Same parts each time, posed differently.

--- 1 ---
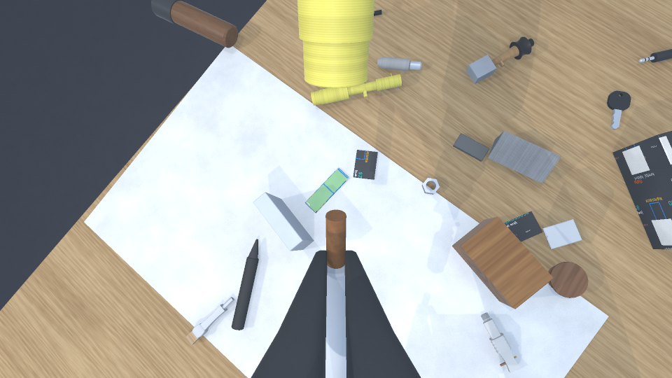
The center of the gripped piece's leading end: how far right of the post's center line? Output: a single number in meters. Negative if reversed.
0.000
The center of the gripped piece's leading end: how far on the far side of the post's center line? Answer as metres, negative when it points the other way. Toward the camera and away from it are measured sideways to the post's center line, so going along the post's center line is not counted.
0.000
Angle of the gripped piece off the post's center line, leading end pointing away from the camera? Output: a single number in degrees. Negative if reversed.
0.0
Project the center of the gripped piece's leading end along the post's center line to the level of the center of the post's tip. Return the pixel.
(335, 215)
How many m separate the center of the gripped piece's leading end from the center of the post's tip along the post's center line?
0.040 m

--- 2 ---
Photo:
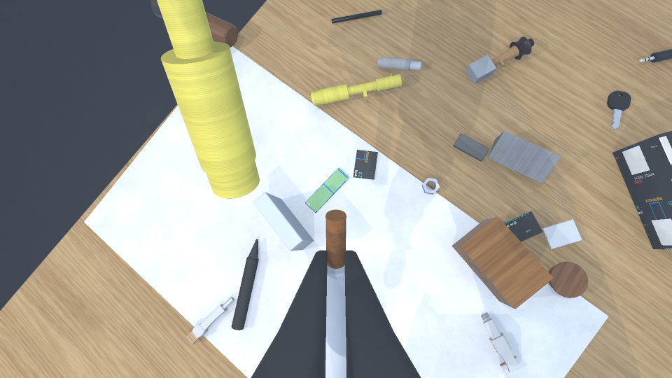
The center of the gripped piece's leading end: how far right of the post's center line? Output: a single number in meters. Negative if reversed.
-0.030
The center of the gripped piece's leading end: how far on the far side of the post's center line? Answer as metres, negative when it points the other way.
0.018
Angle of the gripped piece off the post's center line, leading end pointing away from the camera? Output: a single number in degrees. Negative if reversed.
7.0
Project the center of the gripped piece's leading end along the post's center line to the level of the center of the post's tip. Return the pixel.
(237, 193)
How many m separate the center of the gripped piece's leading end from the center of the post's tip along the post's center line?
0.004 m

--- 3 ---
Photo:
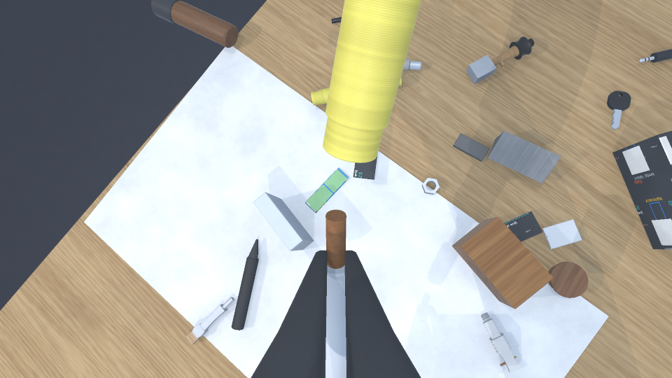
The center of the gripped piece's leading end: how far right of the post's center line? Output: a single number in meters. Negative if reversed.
0.004
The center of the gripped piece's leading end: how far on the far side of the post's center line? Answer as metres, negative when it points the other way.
0.002
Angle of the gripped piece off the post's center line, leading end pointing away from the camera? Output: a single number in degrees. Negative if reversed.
-1.1
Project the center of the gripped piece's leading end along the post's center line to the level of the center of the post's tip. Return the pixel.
(348, 211)
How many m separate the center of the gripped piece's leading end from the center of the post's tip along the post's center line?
0.020 m

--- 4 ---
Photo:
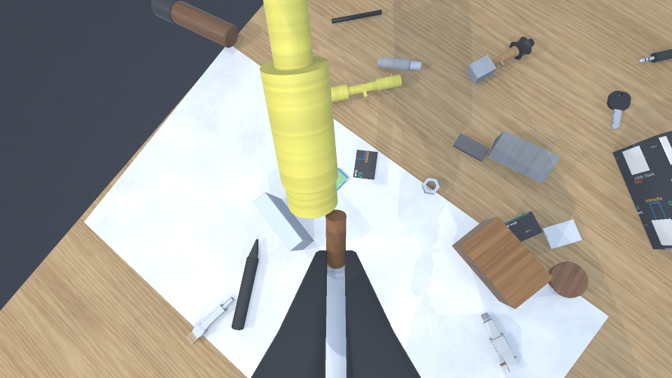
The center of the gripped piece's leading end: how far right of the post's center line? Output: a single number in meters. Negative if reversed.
-0.007
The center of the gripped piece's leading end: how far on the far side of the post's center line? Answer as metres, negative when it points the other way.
0.005
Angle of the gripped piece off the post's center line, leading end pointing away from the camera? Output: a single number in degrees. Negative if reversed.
3.0
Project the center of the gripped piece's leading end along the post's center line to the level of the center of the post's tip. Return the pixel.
(313, 206)
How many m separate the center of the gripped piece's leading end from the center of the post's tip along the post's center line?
0.001 m

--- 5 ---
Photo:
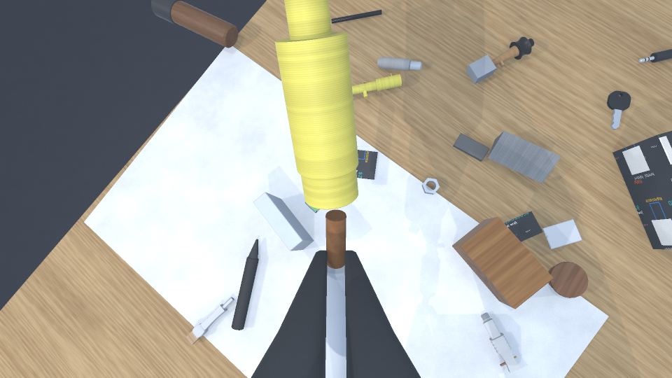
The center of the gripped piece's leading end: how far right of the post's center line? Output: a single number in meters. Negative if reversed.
-0.001
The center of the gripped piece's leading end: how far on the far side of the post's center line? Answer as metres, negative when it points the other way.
-0.002
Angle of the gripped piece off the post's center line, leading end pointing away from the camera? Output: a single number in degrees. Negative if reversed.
-3.6
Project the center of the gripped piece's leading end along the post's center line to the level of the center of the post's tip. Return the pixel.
(331, 219)
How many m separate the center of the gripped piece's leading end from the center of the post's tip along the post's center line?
0.008 m

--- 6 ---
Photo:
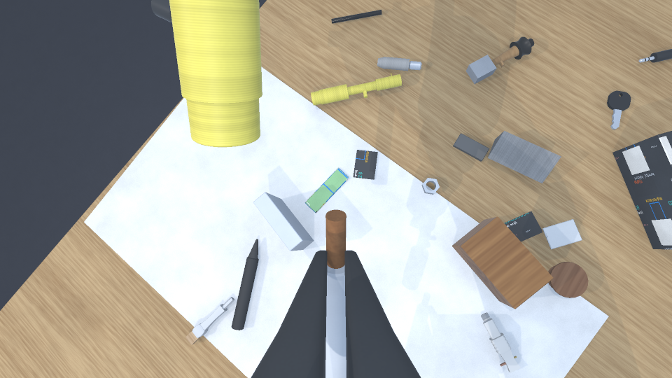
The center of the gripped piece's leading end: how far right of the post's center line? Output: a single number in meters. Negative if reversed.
-0.027
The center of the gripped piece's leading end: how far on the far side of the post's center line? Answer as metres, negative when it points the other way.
-0.007
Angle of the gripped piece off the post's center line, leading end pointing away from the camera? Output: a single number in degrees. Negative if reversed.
-4.2
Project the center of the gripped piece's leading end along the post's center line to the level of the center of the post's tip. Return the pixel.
(243, 238)
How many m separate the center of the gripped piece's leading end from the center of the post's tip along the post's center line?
0.030 m
